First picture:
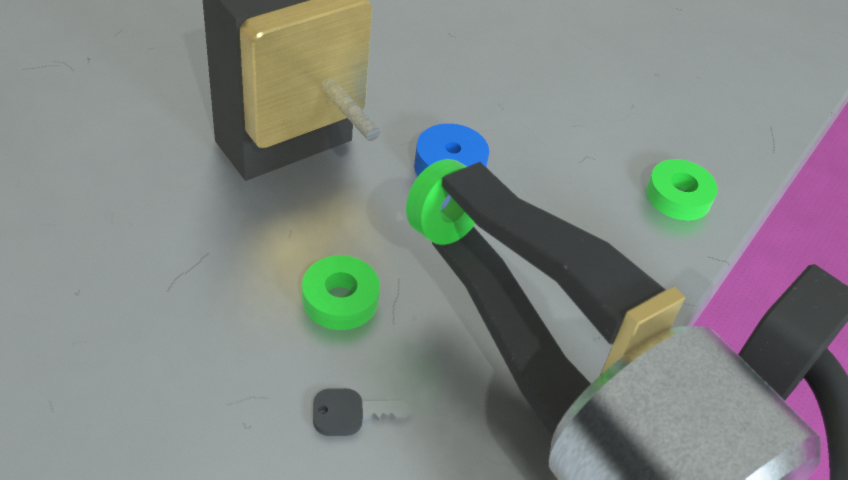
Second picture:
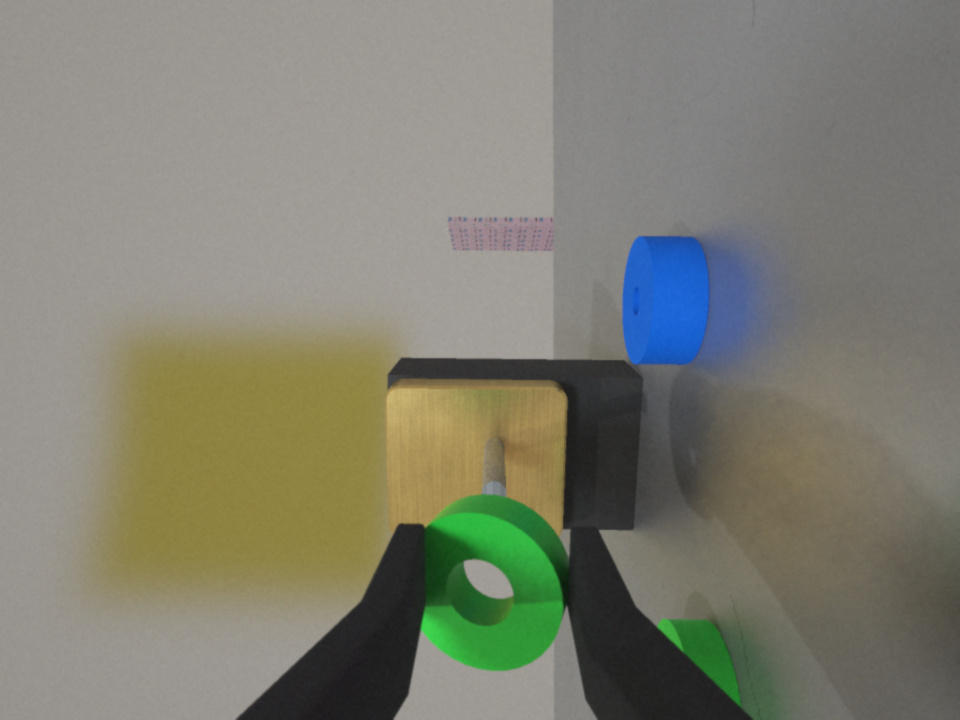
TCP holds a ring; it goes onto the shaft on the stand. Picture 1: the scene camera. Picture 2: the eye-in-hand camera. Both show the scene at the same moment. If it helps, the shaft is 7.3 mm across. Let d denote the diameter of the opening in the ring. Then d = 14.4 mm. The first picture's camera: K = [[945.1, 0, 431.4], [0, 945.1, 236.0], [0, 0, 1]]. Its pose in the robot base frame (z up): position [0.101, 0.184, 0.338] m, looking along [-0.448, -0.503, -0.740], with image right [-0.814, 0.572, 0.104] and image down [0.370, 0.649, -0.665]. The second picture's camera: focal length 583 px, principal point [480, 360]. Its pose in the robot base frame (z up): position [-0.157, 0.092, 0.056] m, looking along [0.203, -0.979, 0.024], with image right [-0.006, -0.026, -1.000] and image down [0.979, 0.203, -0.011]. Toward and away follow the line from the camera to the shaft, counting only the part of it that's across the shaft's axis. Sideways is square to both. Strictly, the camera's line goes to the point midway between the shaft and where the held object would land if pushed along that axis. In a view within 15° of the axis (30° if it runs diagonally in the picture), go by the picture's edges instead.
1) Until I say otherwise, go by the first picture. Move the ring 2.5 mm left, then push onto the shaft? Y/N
No. Tilt the ring's back end 11° left and 13° farther from the camera, pivoting on its leading end. Then make that move, and push it straight on.
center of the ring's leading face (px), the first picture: [438, 197]
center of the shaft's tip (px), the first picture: [373, 134]
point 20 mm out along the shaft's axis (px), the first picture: [398, 162]
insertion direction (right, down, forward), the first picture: [-0.57, -0.65, 0.50]
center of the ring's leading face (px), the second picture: [494, 567]
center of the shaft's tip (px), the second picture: [494, 493]
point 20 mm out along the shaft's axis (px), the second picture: [494, 525]
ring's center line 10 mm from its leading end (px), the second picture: [480, 591]
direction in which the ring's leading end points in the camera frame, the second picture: [0.31, -0.15, 0.94]
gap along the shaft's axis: 45.7 mm
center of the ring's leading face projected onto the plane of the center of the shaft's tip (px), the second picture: [494, 483]
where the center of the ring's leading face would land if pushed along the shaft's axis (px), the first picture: [379, 132]
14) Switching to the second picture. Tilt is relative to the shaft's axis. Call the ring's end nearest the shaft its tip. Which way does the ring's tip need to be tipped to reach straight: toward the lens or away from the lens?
Toward the lens, by 3°.
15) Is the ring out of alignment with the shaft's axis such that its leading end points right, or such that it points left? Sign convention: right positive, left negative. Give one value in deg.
17
